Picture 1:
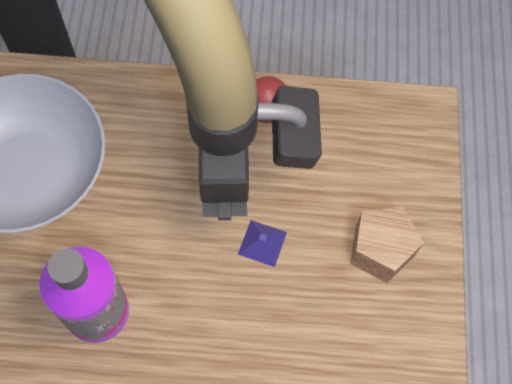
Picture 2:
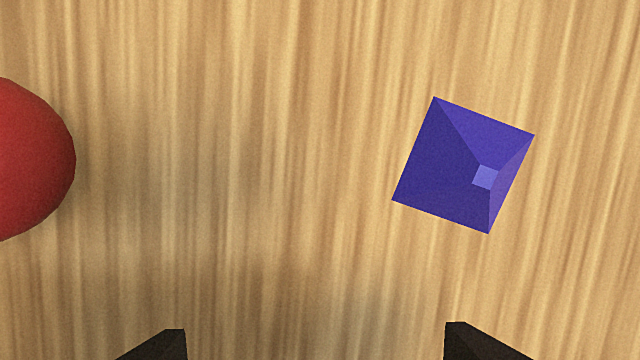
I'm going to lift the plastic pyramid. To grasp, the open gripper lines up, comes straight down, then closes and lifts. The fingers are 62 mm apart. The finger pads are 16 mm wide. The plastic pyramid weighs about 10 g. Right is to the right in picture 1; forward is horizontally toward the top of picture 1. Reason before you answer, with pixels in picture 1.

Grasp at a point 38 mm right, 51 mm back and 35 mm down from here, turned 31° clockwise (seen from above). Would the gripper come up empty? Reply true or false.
Open fingertips: (247, 263) and (278, 211)
Their height above the table: 15 mm
Way in: clear.
The fingers overlap it by 3 mm from their tips.
They meet a corner or a slope.
That's too steep for friction to hold.
Answer: true
